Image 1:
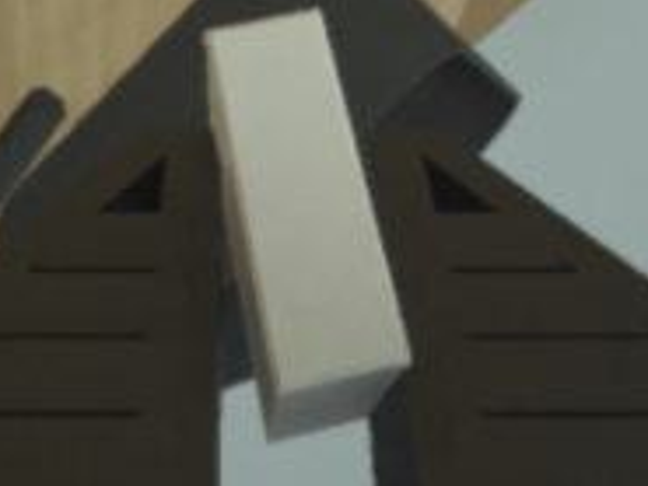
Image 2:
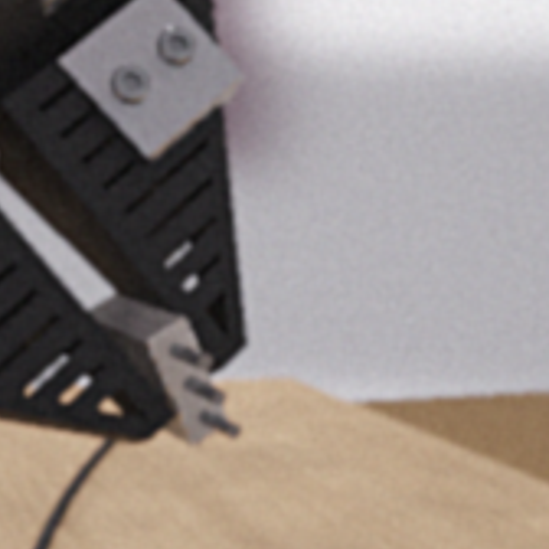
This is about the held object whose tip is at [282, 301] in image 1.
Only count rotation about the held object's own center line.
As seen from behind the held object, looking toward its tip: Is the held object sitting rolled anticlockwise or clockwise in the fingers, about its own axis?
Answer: Anticlockwise

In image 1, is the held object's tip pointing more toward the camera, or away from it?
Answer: Away

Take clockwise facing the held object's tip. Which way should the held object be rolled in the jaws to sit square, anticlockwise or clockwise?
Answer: Anticlockwise

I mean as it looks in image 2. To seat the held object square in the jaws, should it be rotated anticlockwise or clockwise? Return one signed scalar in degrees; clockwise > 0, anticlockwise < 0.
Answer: -12
